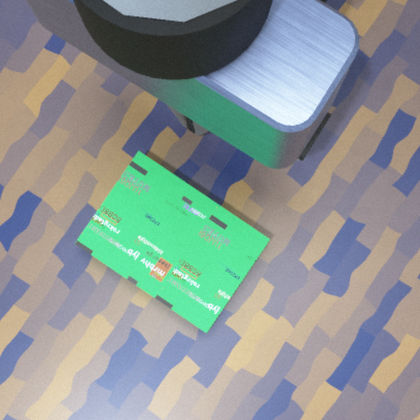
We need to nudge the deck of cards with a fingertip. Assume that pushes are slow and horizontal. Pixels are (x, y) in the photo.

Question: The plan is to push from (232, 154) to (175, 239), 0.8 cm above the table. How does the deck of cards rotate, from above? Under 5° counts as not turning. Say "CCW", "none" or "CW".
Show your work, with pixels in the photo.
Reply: In the photo, it goes mostly down.
The center of mass is at (173, 243).
The push's line passes through the center of mass.
Pushing down, through the center of mass, slides it with almost no turn.
Answer: none
